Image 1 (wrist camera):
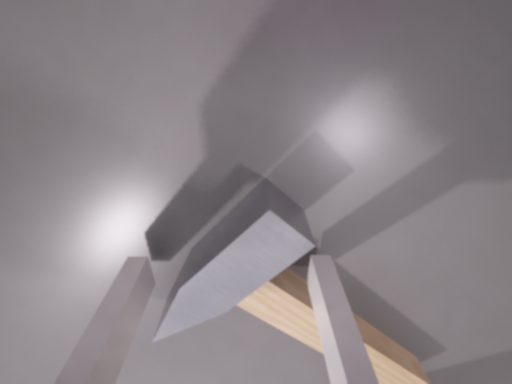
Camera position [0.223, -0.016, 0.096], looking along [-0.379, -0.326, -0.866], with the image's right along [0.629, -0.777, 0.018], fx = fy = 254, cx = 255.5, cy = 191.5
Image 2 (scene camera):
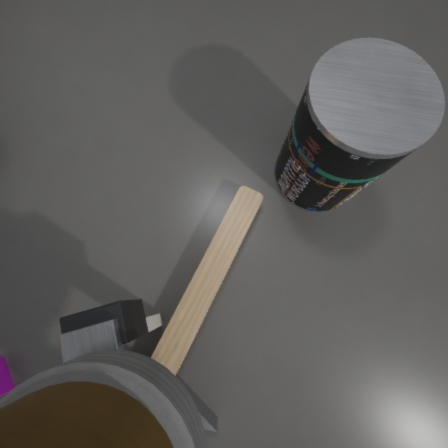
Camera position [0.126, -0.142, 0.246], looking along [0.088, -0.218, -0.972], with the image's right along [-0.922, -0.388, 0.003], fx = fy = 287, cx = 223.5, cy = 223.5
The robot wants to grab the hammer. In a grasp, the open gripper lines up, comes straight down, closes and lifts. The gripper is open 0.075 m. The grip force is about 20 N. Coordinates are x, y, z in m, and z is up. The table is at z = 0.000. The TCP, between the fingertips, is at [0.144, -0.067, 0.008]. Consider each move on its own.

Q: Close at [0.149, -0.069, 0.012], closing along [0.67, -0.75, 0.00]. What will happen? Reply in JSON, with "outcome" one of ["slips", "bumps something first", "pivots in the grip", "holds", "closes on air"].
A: {"outcome": "holds"}

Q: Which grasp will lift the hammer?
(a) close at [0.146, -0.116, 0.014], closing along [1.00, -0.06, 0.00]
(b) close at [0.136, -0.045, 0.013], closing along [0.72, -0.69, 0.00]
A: (a)

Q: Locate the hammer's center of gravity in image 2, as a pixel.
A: [155, 373]

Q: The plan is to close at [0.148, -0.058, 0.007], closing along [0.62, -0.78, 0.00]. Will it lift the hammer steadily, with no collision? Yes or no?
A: Yes

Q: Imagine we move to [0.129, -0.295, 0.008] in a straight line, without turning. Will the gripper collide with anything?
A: Yes

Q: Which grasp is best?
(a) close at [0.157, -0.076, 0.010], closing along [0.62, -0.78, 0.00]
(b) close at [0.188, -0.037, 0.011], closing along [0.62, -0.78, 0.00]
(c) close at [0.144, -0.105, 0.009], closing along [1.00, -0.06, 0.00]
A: (c)
